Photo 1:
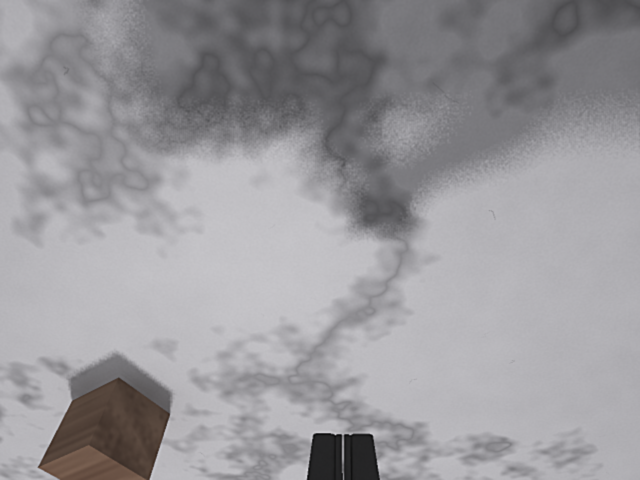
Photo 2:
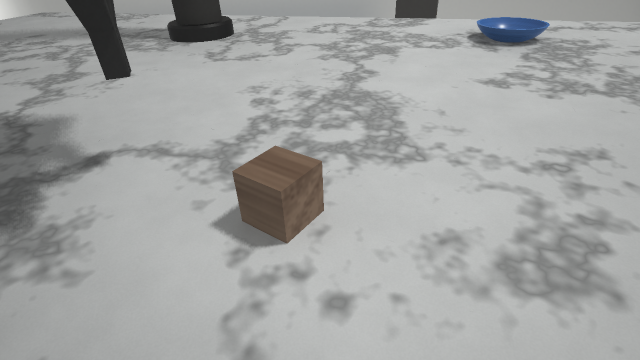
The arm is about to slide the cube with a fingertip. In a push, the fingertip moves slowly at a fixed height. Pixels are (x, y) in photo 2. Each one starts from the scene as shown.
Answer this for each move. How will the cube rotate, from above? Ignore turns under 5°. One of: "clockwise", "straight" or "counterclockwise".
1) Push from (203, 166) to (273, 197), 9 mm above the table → straight
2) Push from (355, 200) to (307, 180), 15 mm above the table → counterclockwise
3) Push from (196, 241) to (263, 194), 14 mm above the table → clockwise
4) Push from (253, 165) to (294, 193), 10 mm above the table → clockwise
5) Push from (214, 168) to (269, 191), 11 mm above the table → straight
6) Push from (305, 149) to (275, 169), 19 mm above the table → counterclockwise
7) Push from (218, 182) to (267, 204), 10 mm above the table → counterclockwise
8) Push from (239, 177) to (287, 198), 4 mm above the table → clockwise
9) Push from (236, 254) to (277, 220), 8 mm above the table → counterclockwise
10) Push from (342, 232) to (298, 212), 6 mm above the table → straight
